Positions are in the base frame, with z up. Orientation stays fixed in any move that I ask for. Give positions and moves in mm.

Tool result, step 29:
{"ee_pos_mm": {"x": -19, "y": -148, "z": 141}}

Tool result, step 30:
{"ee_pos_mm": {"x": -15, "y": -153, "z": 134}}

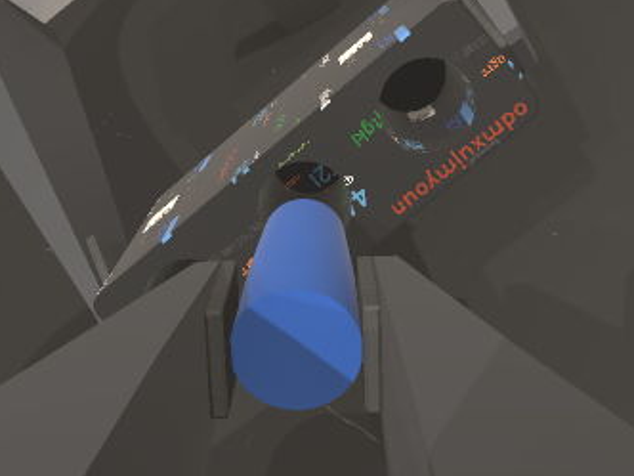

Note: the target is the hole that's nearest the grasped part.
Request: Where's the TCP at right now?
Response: {"x": -15, "y": -153, "z": 134}
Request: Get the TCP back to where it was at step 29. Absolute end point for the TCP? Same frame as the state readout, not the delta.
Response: {"x": -19, "y": -148, "z": 141}
